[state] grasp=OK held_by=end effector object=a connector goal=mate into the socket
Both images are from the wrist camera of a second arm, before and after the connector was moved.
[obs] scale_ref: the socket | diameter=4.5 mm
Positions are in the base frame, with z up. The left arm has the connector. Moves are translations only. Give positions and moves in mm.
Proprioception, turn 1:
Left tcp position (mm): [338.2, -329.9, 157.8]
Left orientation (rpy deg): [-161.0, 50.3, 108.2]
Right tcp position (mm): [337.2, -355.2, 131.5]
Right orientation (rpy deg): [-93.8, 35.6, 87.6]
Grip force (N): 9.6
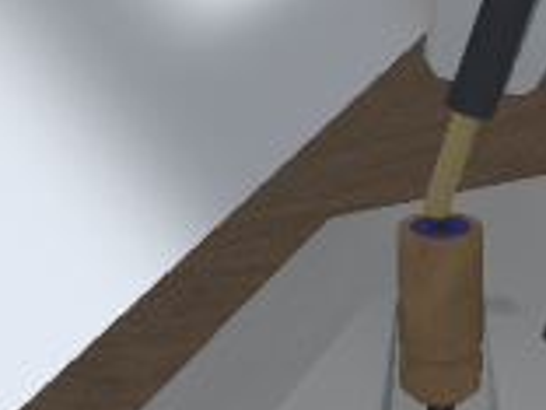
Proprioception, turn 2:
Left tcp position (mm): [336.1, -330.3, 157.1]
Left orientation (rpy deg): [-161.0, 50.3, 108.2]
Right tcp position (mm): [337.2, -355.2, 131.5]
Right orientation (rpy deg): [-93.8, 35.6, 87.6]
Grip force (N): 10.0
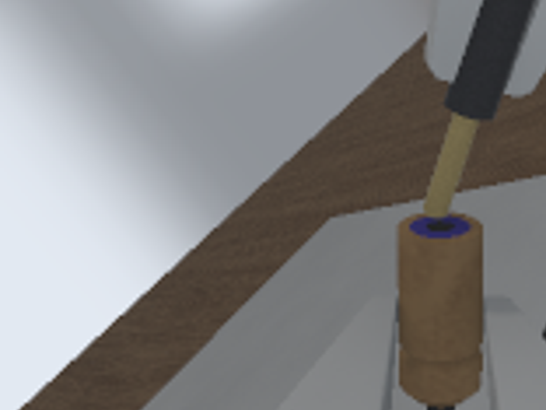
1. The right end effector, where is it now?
[337.2, -355.2, 131.5]
